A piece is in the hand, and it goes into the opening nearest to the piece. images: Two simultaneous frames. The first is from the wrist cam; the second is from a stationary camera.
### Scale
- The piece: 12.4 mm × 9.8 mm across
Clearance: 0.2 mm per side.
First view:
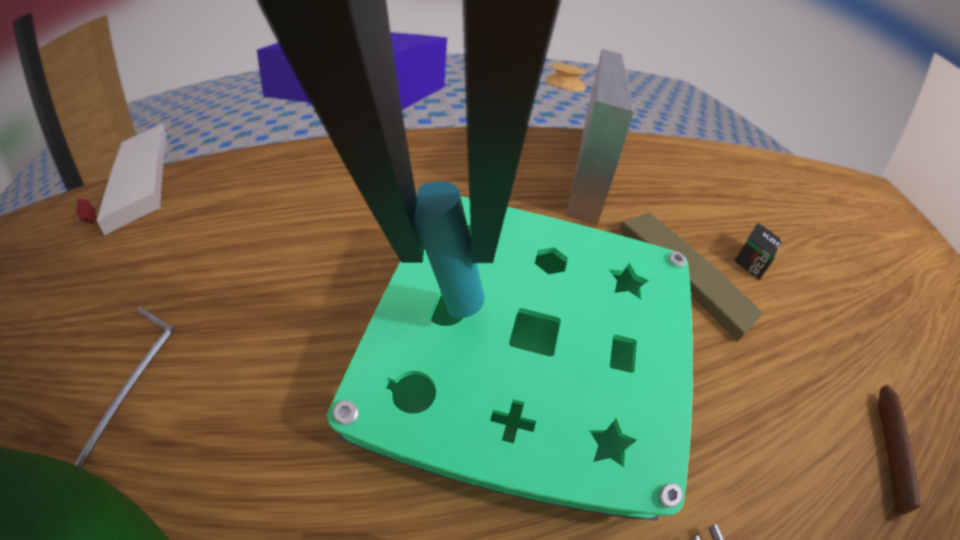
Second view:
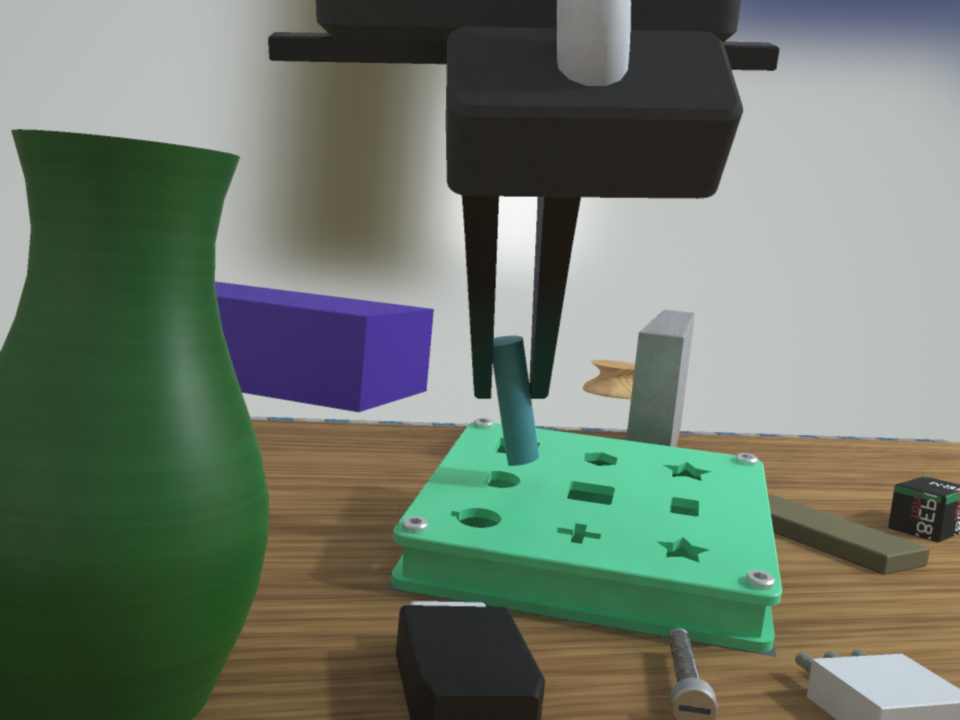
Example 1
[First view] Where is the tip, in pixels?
[463, 299]

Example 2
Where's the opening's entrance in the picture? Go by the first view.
[446, 307]

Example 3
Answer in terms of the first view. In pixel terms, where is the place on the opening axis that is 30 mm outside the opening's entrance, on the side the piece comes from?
[442, 242]

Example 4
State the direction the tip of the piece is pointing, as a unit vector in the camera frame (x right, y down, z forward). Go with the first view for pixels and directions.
[0.16, 0.64, 0.75]

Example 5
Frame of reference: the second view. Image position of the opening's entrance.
[499, 479]

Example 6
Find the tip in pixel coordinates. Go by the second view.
[518, 458]

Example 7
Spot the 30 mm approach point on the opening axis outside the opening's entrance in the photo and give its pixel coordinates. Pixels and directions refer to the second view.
[506, 385]

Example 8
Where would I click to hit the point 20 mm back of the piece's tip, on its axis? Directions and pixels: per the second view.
[509, 394]

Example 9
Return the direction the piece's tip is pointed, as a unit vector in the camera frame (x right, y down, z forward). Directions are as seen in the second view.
[0.14, 0.96, 0.22]

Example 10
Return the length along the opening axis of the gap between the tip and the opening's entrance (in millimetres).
8

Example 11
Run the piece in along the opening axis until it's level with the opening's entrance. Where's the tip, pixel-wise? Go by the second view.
[516, 482]

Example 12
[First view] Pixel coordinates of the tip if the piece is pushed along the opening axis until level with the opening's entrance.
[462, 313]

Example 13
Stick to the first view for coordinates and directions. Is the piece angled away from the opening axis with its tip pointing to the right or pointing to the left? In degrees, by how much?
11.2° right

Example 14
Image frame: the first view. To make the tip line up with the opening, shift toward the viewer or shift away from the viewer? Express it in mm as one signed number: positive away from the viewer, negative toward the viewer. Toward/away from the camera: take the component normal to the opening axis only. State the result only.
2

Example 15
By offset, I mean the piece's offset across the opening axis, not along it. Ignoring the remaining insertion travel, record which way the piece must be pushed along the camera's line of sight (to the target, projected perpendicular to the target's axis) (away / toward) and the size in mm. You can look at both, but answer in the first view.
Away, 2 mm

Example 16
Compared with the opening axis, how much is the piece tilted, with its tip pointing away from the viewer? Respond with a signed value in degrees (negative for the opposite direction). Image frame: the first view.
-4.5

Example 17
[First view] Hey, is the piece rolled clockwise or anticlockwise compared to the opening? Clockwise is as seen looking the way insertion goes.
anticlockwise

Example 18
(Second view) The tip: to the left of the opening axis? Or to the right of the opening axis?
right

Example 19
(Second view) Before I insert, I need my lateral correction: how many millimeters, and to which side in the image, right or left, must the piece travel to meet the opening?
5 mm, left

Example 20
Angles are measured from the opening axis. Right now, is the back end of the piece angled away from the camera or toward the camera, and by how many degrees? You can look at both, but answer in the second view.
Away from the camera, 2.6 degrees
